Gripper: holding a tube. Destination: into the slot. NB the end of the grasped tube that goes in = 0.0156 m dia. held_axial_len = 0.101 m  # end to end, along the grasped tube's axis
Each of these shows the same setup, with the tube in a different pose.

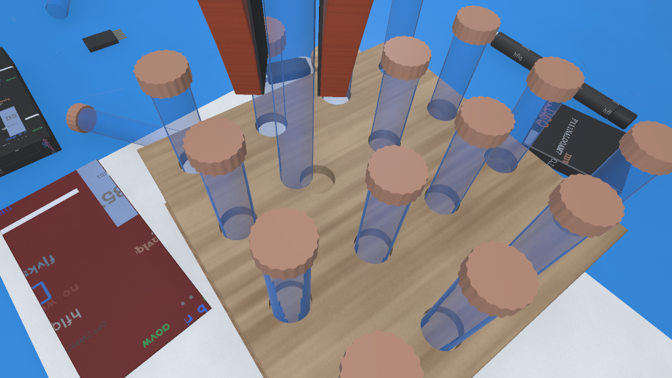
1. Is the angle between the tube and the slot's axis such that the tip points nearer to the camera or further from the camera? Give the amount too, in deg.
nearer, 1 deg
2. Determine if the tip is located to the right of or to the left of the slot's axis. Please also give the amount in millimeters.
left, 10.0 mm
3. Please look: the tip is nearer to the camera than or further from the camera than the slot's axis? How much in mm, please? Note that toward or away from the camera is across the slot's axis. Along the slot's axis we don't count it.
further, 1.0 mm
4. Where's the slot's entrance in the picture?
(317, 179)
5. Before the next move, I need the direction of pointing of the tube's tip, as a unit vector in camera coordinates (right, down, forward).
[-0.05, 0.58, 0.82]

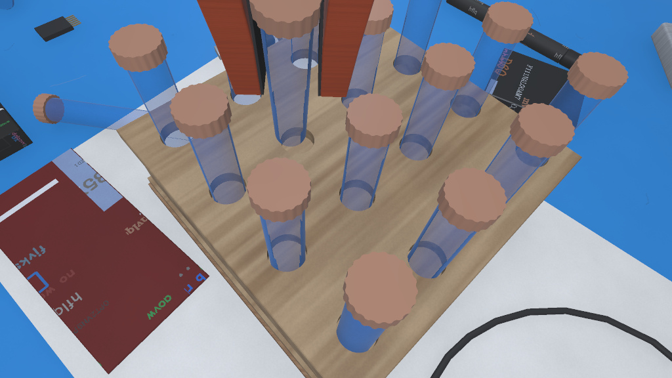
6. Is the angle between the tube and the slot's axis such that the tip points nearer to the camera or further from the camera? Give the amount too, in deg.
further, 18 deg
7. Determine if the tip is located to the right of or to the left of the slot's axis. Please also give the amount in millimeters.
left, 3.3 mm
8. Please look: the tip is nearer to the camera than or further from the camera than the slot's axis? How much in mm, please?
further, 3.2 mm
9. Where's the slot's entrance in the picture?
(297, 140)
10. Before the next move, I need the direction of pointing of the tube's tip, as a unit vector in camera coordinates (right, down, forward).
[-0.09, 0.23, 0.97]

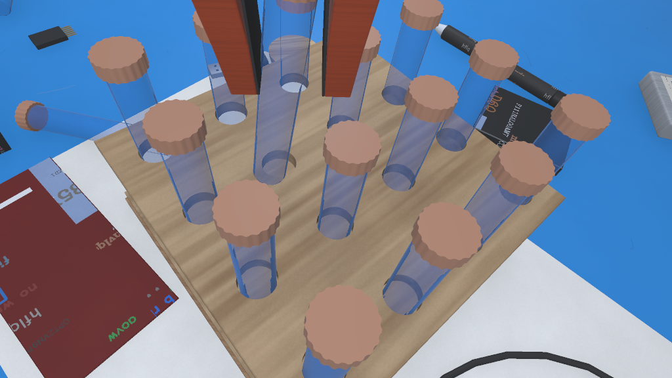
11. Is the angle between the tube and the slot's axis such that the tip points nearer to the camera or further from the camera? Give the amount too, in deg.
further, 2 deg
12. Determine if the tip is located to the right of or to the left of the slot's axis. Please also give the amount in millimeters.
left, 4.8 mm
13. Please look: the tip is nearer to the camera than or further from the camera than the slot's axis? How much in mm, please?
nearer, 6.7 mm
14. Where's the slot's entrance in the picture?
(279, 163)
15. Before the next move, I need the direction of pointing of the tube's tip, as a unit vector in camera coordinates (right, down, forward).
[-0.20, 0.54, 0.82]
